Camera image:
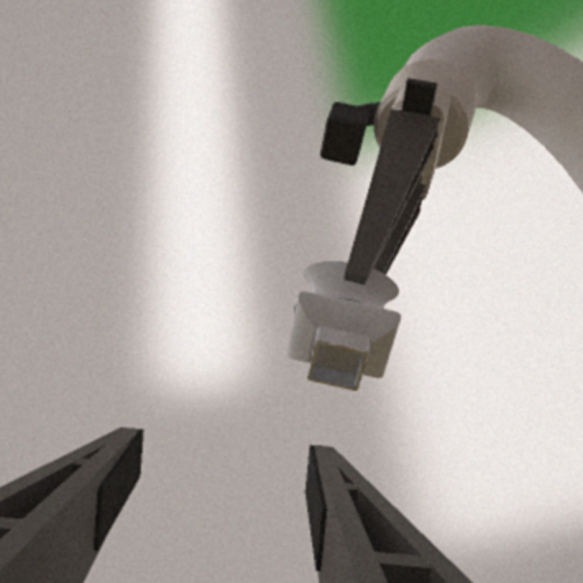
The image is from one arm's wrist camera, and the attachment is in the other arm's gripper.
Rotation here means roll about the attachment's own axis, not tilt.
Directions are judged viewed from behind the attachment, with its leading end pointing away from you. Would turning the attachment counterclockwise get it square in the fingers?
no

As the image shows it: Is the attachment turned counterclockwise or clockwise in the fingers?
clockwise

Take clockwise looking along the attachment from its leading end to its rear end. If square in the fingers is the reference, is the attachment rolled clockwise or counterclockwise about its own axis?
clockwise
